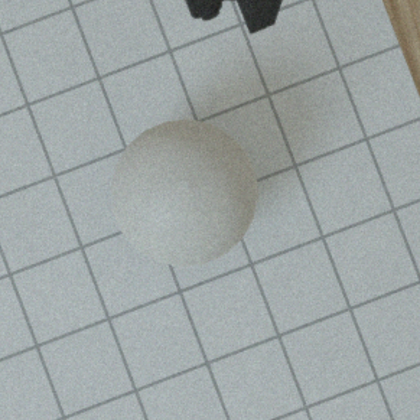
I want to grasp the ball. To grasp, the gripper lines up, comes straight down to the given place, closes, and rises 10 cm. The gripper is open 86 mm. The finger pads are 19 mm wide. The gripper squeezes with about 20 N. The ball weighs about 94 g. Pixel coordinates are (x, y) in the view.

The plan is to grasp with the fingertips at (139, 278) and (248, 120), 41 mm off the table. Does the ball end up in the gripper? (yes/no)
yes
